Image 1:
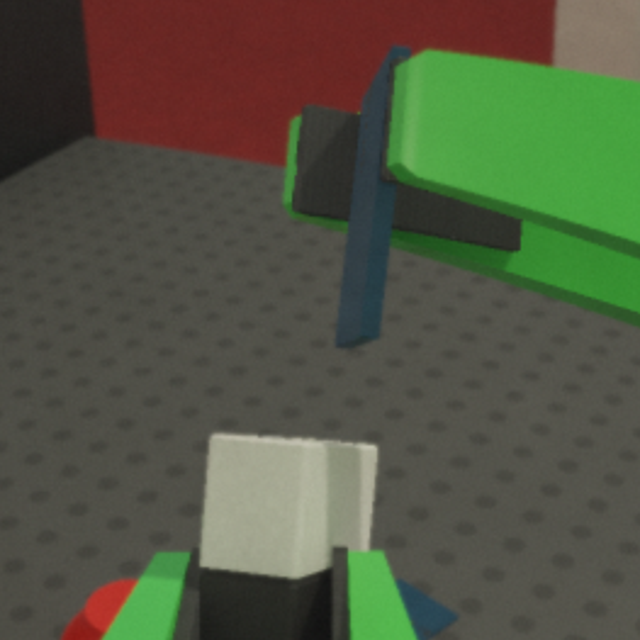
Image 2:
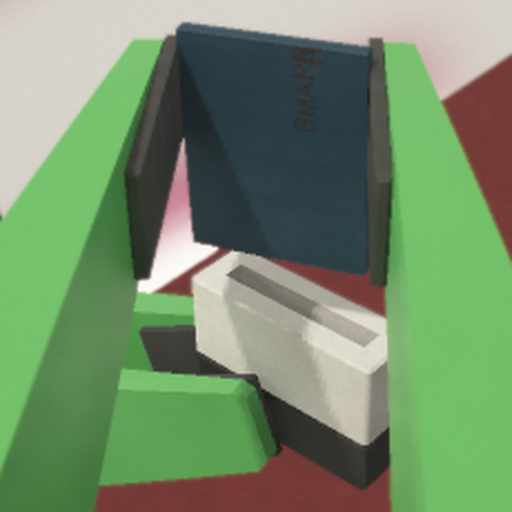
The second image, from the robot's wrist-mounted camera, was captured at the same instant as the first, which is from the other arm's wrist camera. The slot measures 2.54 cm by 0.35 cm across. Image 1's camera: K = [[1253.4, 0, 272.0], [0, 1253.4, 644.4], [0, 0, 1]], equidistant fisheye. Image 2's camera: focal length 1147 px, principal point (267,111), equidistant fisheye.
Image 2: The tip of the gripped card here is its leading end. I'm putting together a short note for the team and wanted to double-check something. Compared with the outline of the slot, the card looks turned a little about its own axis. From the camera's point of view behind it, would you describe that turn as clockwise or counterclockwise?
Counterclockwise
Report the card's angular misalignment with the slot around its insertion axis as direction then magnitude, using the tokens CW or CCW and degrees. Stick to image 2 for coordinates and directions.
CCW 21
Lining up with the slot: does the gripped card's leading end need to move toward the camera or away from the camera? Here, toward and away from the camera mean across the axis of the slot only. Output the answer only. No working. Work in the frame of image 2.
Away
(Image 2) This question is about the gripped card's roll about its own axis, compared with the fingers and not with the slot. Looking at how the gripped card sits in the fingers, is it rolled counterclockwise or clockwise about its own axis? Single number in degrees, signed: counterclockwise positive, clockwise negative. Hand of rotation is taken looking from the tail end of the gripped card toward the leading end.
-17
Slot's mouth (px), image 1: (302,440)
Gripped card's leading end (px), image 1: (354,344)
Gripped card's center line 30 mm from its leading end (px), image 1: (383,90)
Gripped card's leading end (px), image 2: (279,256)
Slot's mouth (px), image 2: (299,304)
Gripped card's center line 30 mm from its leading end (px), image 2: (272,52)
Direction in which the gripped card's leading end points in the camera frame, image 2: [0.03, 0.87, 0.50]
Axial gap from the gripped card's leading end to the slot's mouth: 0.011 m
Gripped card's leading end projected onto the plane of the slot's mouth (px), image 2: (280,323)
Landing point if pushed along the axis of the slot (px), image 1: (345,444)
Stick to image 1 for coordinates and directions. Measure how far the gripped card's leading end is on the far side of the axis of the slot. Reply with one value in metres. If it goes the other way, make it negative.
-0.001
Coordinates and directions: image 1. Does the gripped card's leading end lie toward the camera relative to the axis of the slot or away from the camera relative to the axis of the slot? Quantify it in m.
Toward, 0.001 m
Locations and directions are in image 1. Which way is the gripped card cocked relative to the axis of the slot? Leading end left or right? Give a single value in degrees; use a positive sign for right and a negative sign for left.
-1
